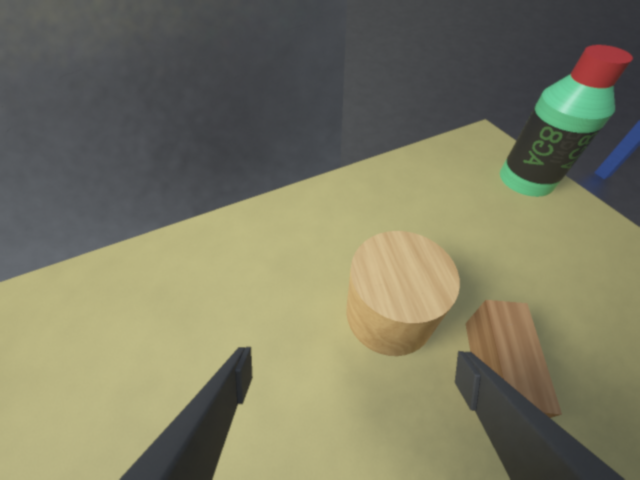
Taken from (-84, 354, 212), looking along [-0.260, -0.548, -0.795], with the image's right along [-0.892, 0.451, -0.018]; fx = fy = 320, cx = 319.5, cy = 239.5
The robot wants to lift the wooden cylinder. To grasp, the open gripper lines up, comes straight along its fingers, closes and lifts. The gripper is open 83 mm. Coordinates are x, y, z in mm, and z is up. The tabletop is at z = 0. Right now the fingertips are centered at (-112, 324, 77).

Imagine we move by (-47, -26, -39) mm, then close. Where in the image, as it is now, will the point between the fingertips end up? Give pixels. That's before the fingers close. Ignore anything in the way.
(395, 305)

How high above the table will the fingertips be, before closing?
38 mm

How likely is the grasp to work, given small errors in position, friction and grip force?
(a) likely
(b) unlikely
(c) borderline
a

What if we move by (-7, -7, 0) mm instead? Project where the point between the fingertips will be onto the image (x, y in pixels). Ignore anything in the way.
(358, 342)

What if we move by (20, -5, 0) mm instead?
(302, 375)

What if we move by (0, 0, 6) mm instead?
(354, 359)

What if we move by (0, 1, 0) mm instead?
(354, 365)
